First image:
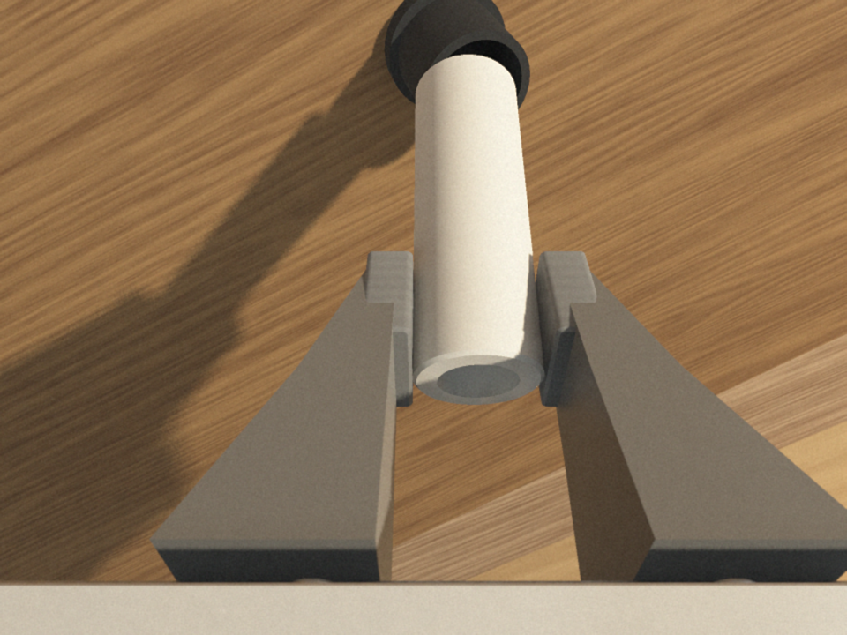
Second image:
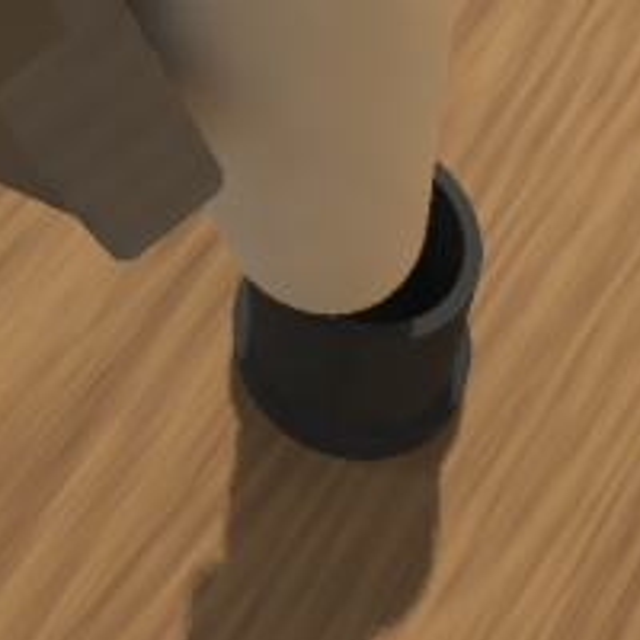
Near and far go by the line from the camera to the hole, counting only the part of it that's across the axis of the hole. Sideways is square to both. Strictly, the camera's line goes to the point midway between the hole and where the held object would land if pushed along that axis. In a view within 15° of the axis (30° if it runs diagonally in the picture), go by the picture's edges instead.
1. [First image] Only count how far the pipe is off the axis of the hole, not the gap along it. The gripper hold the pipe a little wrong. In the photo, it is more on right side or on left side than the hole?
Left side

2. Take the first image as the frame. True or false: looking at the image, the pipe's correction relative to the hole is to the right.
True

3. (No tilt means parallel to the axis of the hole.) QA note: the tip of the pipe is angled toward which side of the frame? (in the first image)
Right

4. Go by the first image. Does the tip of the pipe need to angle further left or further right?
Further left

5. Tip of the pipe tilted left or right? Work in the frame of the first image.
Right

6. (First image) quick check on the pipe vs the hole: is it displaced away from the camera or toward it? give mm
toward the camera, 4.0 mm

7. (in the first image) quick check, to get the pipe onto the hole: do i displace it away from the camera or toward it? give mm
away from the camera, 4.0 mm

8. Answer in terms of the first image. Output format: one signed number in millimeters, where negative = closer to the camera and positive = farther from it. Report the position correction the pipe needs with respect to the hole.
4.0
